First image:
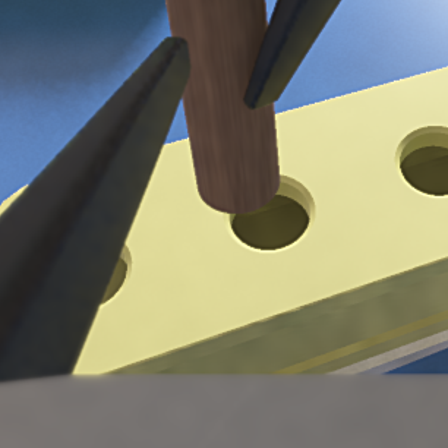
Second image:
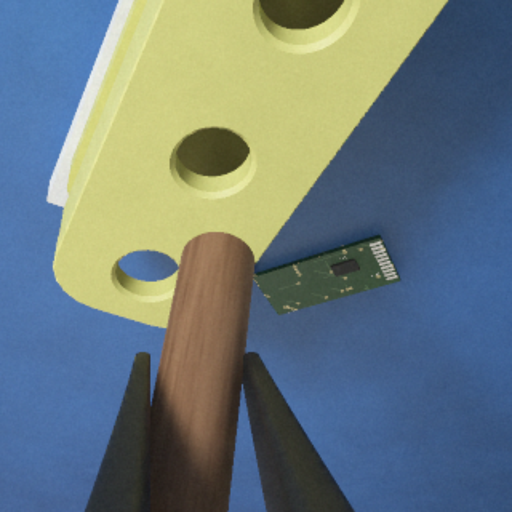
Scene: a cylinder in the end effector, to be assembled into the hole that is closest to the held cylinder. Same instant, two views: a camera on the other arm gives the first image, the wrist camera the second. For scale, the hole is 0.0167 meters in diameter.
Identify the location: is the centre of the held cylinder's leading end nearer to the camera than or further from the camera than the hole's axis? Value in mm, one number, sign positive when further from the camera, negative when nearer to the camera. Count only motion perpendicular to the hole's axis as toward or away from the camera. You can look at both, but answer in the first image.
-6
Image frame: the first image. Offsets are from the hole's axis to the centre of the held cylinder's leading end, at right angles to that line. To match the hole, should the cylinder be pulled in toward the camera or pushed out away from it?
Pushed out
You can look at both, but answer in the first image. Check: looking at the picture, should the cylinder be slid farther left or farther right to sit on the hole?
Farther right
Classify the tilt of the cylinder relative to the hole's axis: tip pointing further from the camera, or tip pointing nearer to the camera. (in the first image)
nearer
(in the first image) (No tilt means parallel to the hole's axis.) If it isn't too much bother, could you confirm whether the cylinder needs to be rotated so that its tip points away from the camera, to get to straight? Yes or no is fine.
Yes
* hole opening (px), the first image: [269, 212]
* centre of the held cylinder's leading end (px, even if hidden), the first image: [239, 188]
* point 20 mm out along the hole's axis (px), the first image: [266, 158]
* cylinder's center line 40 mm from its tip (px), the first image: [220, 31]
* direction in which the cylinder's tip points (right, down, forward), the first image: [-0.07, 0.71, 0.71]
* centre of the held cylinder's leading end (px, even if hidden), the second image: [218, 255]
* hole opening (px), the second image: [213, 164]
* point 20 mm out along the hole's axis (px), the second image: [213, 227]
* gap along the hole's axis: 20 mm
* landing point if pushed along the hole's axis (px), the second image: [218, 193]
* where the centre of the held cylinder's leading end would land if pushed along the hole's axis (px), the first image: [245, 239]
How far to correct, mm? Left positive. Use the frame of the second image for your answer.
1 mm
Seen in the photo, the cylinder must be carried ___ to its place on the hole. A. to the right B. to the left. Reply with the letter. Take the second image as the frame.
B
